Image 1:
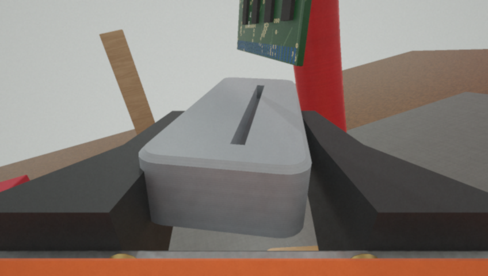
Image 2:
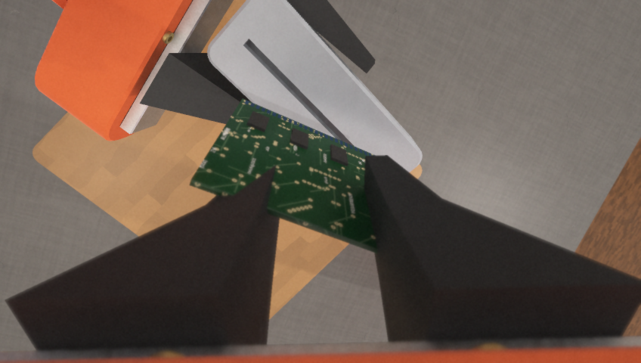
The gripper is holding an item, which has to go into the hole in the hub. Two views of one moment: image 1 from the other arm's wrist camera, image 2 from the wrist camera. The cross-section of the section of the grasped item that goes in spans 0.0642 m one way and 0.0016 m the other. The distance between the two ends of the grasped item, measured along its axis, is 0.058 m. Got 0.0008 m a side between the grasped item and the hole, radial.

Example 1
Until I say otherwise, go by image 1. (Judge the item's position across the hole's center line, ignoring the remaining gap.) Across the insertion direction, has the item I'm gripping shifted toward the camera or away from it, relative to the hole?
It has shifted away from the camera.
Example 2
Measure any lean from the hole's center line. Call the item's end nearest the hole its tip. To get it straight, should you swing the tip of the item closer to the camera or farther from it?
farther
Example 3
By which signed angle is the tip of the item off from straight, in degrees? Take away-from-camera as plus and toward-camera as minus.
-2°
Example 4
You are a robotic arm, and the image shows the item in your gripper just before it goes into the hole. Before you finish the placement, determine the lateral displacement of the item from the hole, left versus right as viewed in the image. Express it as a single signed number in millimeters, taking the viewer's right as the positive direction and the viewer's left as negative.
+1.5 mm
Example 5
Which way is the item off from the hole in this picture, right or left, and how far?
Right, 1.5 mm
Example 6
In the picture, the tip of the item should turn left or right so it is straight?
right
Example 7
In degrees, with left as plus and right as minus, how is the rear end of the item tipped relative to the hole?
-2°
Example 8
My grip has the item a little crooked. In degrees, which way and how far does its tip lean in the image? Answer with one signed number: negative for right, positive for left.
2°
